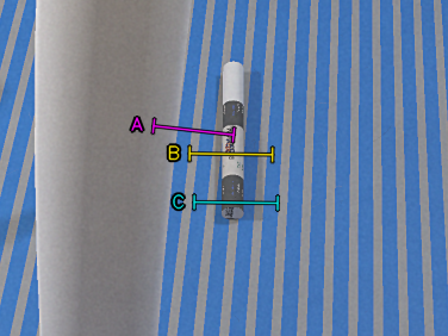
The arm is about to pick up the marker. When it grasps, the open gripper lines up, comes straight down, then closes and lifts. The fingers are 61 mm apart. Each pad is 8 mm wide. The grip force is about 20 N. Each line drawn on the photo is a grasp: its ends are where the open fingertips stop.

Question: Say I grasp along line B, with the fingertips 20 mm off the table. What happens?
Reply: The fingers miss it, and close on air.
